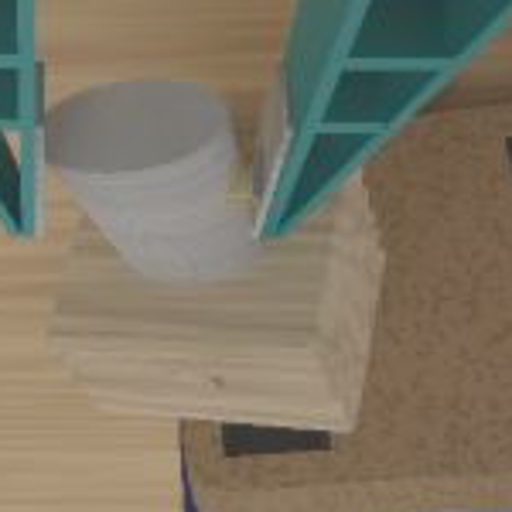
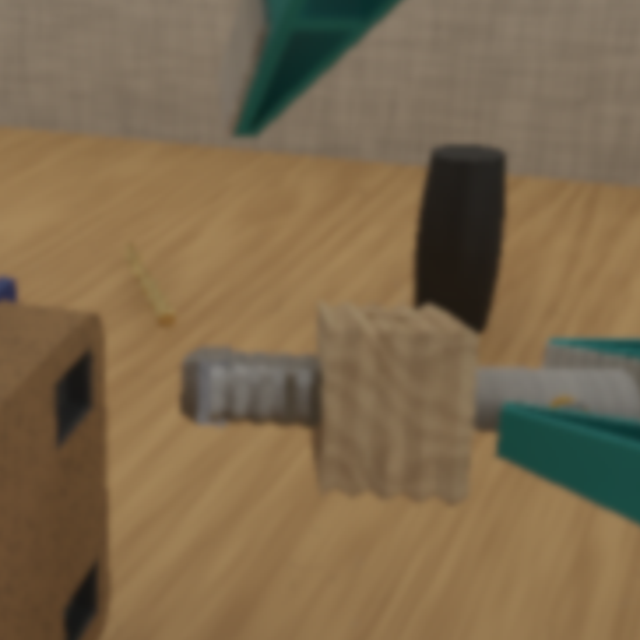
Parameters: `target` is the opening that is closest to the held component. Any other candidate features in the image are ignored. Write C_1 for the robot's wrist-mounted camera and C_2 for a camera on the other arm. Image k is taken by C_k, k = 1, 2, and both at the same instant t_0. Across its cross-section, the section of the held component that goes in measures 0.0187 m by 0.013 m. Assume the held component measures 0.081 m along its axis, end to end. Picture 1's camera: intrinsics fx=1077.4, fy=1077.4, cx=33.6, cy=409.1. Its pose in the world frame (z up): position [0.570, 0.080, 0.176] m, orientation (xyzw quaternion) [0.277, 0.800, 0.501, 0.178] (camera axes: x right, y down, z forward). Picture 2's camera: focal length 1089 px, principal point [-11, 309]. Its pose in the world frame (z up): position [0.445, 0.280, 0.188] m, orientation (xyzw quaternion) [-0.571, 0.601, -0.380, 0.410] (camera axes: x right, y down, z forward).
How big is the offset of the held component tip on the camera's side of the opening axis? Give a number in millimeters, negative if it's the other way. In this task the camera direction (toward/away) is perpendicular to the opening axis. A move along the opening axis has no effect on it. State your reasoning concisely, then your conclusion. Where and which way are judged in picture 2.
Picture 2: tip at [182, 382], opening at [74, 396]
Picture 1: tip at [274, 398], opening at [273, 418]
Let g be the gap along the axis, d the offset away from picture 2's camera, and s the offset downward in picture 2
s ≈ -6.3 mm
In picture 2 it looks 21.3 mm out along the axis: 0.94 g + 0.35 d = 21.3
In picture 1 it looks 0.2 mm across the axis (right is positive): -0.92 d + 0.4 s = 0.2
Solving: g = 23.8 mm, d = -3.0 mm
Answer: 3.0
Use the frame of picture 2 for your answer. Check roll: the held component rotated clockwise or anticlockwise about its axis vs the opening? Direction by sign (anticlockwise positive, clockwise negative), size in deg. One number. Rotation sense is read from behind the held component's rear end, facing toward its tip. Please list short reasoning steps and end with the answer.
Across its tip, its midline runs from [182, 406] to [183, 359]
Matched to the opening, that would run from [182, 404] to [183, 361]
So it's rolled about 16° clockwise
Answer: -16
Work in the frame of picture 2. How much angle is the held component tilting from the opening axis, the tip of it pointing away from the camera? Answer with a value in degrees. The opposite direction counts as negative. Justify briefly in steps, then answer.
If it were straight, the held component would be seen about 75° from end-on
It's seen about 86° from end-on
Its rear end leans 86 - 75 = 11° further from the camera, so its tip points nearer to the camera
Answer: -11
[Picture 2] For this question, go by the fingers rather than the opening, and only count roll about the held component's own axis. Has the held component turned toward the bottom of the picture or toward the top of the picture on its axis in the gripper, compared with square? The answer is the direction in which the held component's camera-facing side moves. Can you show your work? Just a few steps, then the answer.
Across its tip, its midline runs from [182, 406] to [183, 359]
Square in the fingers, that would run from [182, 404] to [183, 361]
So it's rolled about 16° toward the top of the picture
Answer: Up
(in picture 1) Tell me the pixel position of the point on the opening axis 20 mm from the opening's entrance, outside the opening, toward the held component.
[273, 374]
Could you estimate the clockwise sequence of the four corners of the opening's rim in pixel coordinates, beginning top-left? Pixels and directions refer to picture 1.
[223, 392], [318, 384], [325, 445], [228, 452]
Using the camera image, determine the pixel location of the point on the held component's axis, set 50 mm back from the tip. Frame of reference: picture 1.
[196, 256]
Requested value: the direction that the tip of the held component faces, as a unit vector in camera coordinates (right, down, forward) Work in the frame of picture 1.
[0.41, 0.40, 0.82]
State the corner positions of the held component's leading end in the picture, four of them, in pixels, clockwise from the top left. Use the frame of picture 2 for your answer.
[186, 354], [184, 399], [179, 413], [181, 364]
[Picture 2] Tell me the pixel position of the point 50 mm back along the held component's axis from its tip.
[445, 397]
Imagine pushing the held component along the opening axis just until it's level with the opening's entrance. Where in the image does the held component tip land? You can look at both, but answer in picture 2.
[74, 366]
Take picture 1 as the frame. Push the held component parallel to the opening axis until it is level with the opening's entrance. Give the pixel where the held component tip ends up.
[274, 449]
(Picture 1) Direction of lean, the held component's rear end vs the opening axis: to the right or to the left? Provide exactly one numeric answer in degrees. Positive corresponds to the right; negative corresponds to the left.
-12
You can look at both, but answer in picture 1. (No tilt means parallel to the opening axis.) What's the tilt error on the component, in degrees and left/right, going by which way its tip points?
12° right
